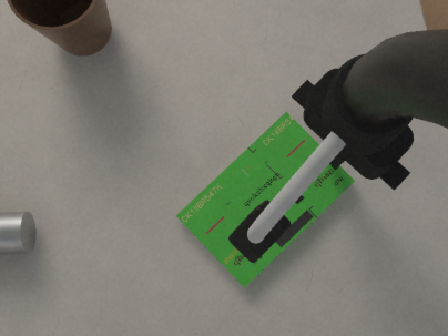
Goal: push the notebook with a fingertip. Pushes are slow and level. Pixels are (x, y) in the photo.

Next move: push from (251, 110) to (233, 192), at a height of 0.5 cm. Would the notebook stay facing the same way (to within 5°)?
No.
